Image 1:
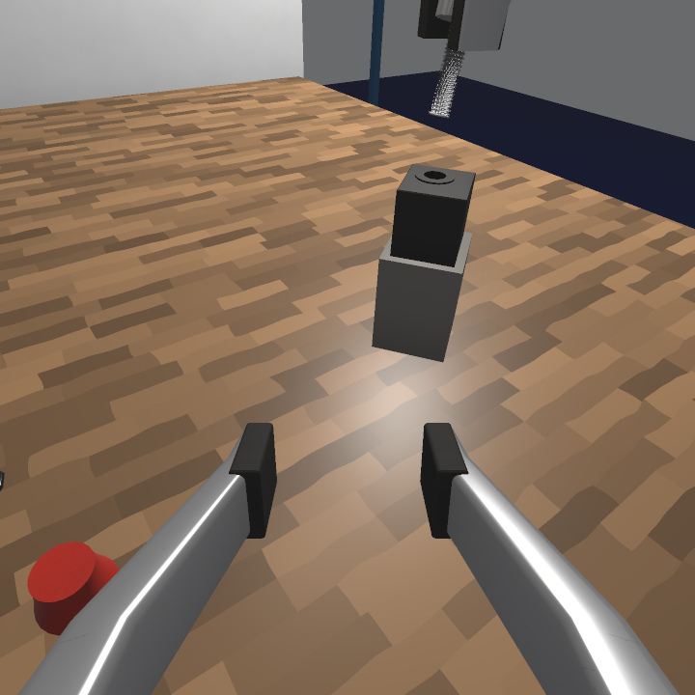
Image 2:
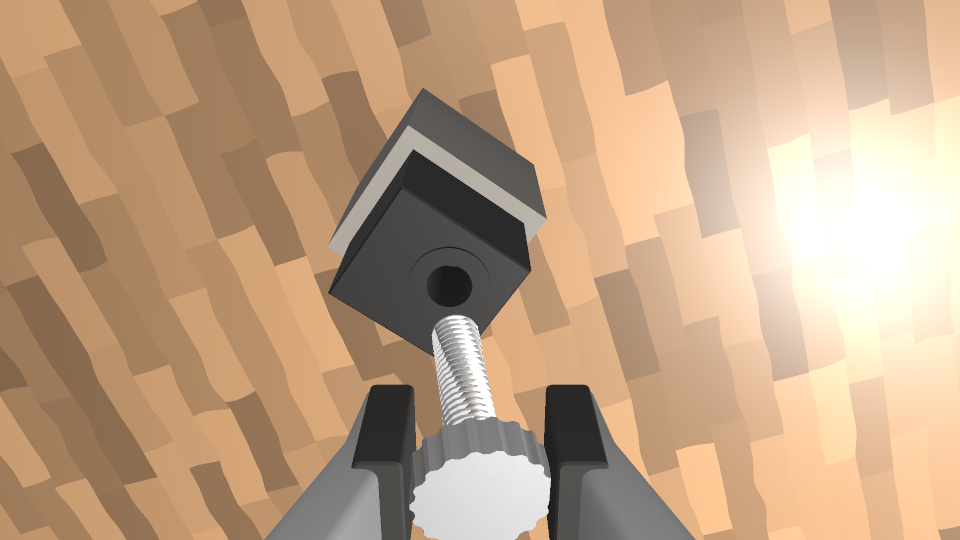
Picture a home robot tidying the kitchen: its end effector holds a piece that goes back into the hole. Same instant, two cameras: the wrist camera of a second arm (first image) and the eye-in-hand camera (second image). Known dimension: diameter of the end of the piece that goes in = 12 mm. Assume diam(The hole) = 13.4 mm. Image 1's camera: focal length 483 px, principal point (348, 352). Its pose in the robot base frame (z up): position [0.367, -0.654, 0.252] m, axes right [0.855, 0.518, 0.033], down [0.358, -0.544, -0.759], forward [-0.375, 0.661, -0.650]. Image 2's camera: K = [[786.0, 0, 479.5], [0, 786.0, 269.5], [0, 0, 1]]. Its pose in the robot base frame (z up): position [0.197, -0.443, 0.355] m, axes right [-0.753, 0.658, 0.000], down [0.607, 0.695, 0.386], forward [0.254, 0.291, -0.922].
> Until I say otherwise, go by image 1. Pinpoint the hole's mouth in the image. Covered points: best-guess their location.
(435, 175)

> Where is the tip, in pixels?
(438, 116)

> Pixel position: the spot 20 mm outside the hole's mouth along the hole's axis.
(440, 140)

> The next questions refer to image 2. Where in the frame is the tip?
(454, 331)

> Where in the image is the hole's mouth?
(449, 286)

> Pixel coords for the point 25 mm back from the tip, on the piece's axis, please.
(466, 401)

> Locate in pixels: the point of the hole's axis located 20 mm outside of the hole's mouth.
(446, 316)

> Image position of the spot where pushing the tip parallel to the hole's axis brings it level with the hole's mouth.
(458, 280)

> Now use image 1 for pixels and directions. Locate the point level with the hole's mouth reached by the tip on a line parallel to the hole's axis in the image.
(430, 173)

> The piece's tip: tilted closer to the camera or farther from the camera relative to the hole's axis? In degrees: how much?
12° closer

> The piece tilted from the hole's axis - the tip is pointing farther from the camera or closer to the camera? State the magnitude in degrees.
12° closer

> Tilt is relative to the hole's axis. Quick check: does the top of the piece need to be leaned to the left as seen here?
Yes.

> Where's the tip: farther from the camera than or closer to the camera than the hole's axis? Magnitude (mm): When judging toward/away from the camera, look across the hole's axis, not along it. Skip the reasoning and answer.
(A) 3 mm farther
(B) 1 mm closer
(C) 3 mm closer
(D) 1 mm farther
D

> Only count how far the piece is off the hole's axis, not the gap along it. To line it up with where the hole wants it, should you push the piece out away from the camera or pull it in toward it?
Pull in

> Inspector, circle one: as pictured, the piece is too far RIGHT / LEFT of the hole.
Left

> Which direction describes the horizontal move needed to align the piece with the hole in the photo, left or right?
Right
